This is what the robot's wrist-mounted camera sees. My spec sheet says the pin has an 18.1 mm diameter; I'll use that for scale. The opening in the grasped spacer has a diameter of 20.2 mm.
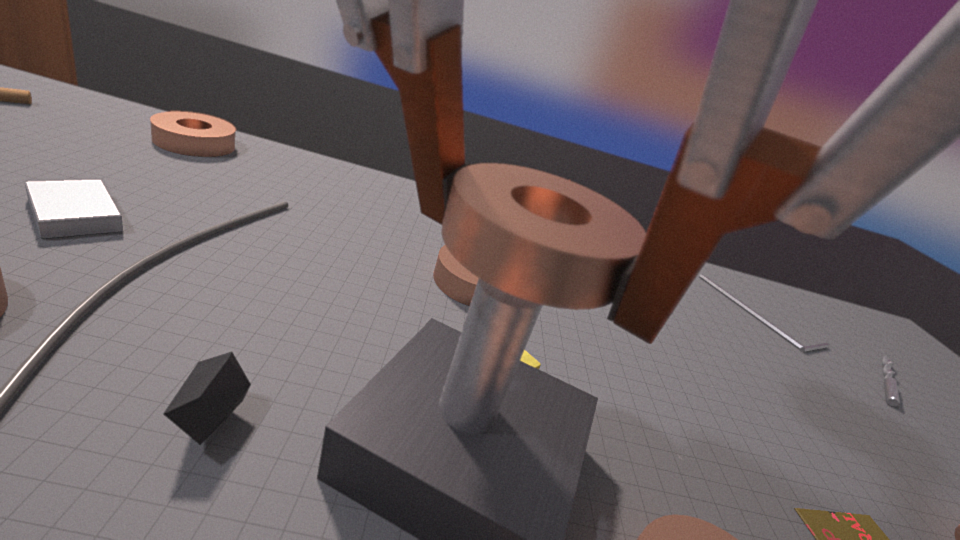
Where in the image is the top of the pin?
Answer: (512,287)
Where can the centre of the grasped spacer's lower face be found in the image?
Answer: (533,251)
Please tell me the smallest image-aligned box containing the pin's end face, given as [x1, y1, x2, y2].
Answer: [478, 269, 544, 308]
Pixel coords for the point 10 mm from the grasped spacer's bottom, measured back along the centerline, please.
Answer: (546,216)
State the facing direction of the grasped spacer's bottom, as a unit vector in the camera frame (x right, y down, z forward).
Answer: [-0.26, 0.83, 0.49]
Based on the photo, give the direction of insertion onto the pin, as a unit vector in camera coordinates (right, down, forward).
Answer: [-0.27, 0.84, 0.47]
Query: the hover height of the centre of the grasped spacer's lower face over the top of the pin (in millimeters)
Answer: 11 mm
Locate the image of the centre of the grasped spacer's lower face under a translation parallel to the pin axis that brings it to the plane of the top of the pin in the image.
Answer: (519,288)
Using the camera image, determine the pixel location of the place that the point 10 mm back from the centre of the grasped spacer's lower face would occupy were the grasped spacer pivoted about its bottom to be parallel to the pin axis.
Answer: (546,215)
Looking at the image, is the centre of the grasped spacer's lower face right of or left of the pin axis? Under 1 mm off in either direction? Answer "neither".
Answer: Right
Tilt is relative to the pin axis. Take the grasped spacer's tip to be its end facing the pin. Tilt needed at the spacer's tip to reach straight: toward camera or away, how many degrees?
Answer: Toward, 2°
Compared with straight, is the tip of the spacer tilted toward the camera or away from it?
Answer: The tip is tilted 2° away from the camera.
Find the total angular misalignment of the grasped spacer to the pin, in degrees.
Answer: 2°
